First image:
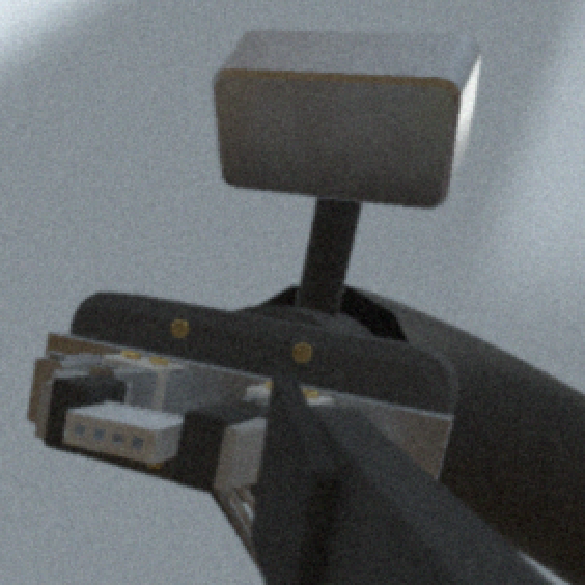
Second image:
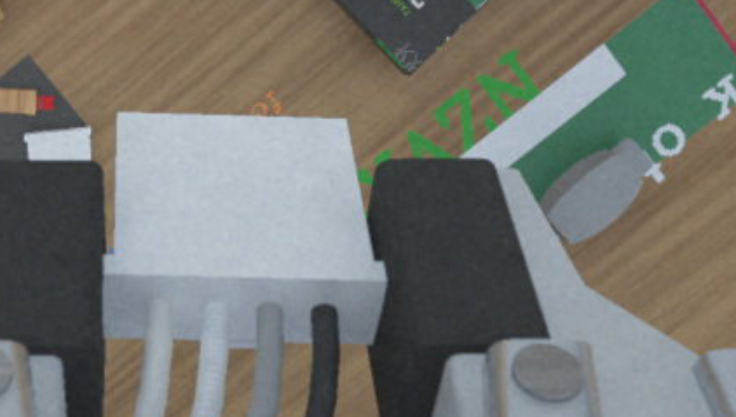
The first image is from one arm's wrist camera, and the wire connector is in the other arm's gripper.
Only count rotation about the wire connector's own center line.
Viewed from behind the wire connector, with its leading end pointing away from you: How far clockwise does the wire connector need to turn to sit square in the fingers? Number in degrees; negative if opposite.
-2
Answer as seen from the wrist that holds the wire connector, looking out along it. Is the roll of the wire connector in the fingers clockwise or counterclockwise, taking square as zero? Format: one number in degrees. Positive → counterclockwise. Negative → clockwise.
-2
